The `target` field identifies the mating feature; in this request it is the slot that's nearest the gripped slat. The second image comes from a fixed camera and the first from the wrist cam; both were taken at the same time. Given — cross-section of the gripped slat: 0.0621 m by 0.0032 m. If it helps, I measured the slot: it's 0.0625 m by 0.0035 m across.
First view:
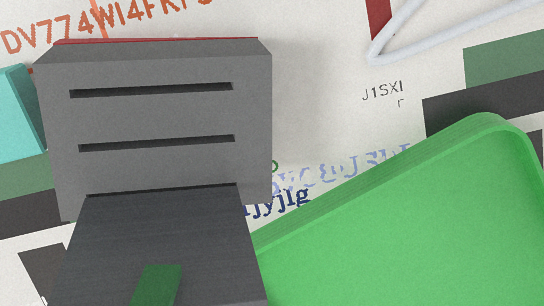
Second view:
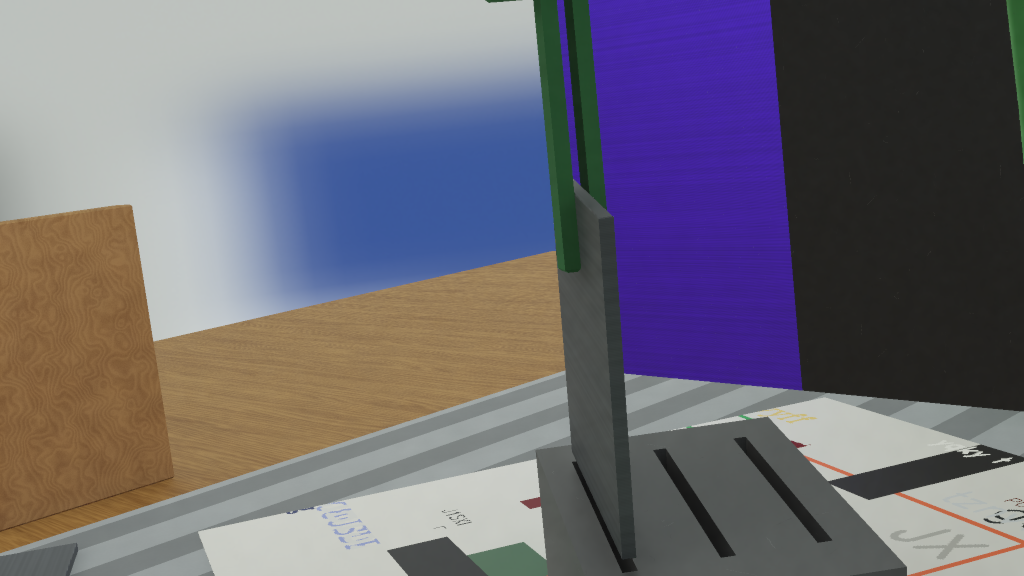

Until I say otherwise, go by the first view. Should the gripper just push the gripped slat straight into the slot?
Yes. It's lined up and straight, so slide it straight in.
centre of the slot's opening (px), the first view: (163, 191)
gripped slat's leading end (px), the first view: (163, 194)
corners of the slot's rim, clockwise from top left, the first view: (85, 194), (236, 182), (236, 189), (87, 202)
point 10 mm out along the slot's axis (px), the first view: (163, 202)
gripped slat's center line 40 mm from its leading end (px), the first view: (161, 246)
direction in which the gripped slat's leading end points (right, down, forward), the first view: [-0.18, -0.37, 0.91]
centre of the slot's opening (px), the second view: (601, 510)
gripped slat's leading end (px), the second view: (601, 500)
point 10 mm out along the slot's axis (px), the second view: (598, 473)
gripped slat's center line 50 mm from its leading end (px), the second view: (586, 302)
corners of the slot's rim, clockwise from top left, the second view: (571, 461), (584, 460), (638, 570), (622, 573)
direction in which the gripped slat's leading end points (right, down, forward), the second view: [0.09, 0.96, 0.27]
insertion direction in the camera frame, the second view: [0.10, 0.96, 0.27]
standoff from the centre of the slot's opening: 2.8 mm
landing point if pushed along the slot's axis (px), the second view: (601, 510)
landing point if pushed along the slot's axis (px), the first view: (163, 191)
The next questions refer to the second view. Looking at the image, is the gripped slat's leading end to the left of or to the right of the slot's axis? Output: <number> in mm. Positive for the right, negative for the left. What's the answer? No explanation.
+0.1
